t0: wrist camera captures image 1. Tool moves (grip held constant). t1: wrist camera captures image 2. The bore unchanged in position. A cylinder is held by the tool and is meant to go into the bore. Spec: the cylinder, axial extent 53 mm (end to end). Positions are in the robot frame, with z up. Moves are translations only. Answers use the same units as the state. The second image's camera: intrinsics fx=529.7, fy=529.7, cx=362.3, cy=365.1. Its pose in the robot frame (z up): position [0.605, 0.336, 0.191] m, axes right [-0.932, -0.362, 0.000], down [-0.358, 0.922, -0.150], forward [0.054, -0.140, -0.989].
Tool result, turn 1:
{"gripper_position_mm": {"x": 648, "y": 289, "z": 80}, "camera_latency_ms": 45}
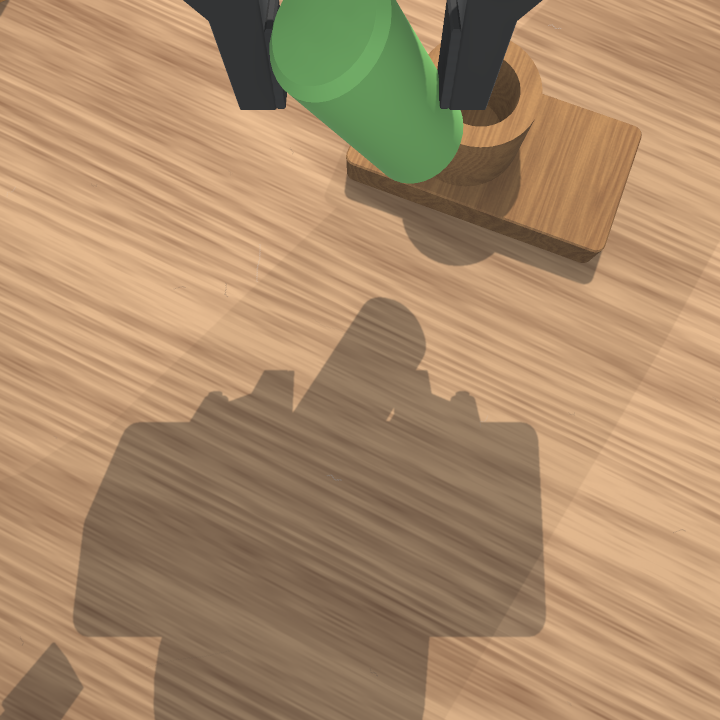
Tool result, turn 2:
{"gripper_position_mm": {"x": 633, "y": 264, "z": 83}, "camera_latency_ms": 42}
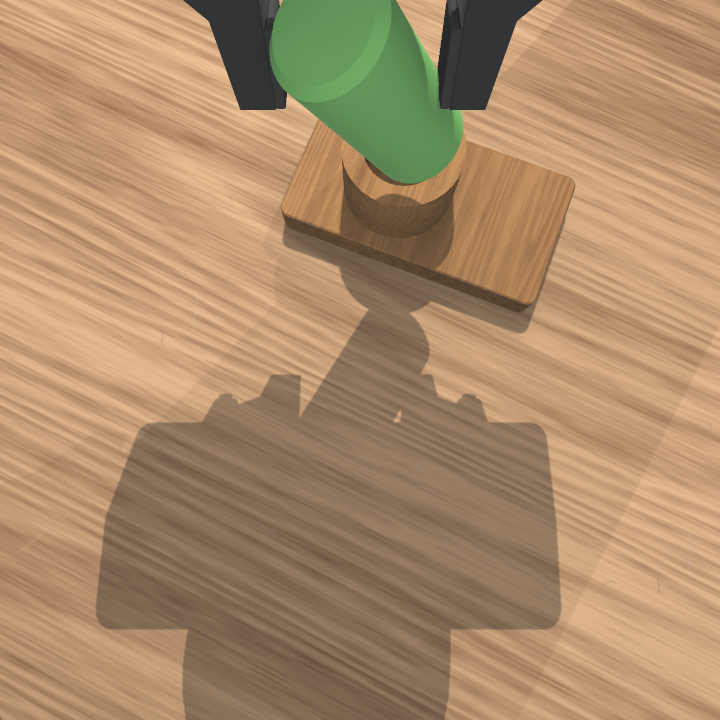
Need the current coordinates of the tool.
{"x": 633, "y": 264, "z": 83}
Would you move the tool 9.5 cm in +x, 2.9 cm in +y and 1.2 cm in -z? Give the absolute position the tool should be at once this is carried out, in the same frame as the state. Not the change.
{"x": 728, "y": 293, "z": 71}
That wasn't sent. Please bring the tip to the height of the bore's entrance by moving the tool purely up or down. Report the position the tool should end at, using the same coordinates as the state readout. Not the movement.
{"x": 633, "y": 264, "z": 61}
